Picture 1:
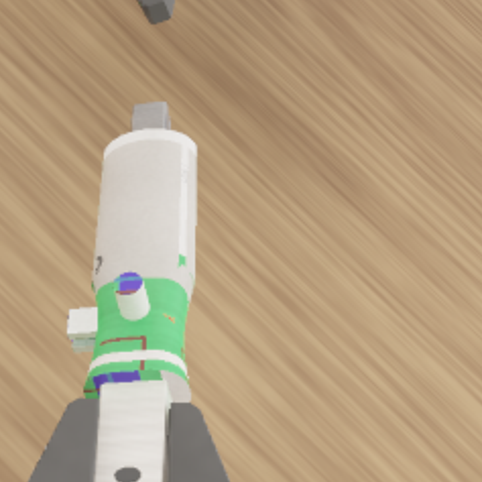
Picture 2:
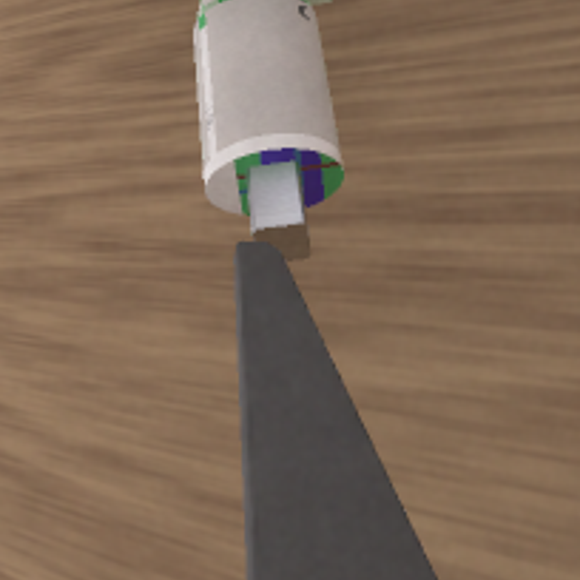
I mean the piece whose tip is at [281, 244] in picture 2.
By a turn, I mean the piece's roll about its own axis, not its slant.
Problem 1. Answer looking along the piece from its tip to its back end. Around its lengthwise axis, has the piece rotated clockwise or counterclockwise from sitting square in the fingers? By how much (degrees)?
clockwise, 12°

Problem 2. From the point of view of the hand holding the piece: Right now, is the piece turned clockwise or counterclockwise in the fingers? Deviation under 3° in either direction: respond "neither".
counterclockwise

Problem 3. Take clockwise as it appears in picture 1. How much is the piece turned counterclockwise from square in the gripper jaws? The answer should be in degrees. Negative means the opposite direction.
12

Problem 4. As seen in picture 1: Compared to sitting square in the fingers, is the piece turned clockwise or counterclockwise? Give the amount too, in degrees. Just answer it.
counterclockwise, 12°
